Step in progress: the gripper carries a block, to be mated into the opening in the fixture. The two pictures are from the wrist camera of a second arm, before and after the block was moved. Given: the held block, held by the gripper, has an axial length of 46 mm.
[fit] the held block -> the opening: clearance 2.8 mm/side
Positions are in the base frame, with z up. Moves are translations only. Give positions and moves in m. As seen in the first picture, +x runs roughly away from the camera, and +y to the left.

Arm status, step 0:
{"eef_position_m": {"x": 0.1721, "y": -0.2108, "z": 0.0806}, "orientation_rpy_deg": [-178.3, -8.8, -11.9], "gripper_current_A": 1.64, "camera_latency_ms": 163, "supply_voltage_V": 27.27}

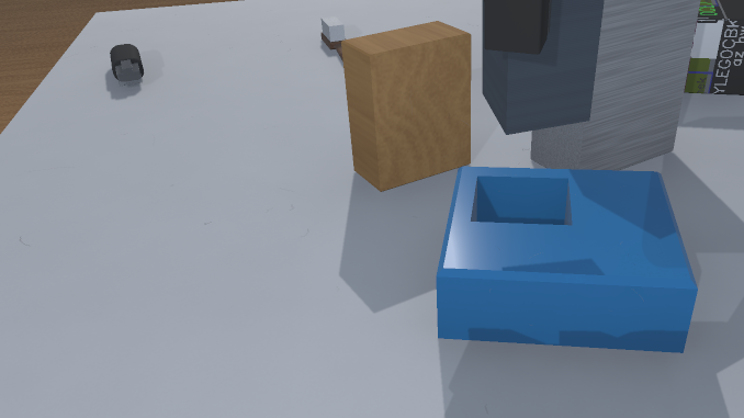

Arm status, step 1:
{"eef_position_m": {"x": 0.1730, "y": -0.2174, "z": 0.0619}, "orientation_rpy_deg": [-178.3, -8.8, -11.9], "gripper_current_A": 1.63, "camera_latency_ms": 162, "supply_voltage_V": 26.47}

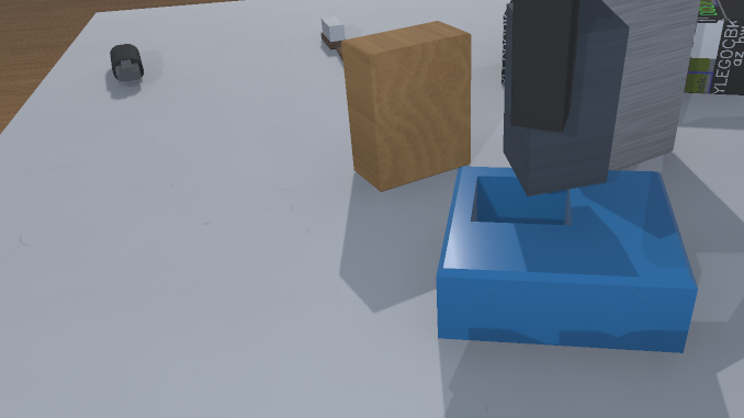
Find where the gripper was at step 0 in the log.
{"x": 0.1721, "y": -0.2108, "z": 0.0806}
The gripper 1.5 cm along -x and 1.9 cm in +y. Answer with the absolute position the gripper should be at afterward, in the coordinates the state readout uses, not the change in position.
{"x": 0.1580, "y": -0.1984, "z": 0.0619}
